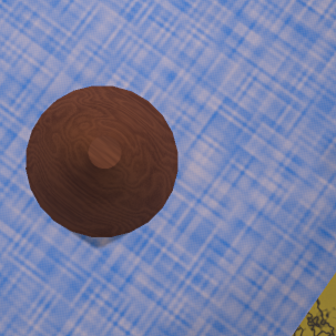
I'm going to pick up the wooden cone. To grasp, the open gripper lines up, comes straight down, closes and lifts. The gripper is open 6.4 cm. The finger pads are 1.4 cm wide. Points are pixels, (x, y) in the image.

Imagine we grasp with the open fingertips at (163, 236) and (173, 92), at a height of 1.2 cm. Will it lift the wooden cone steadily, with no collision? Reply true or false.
false
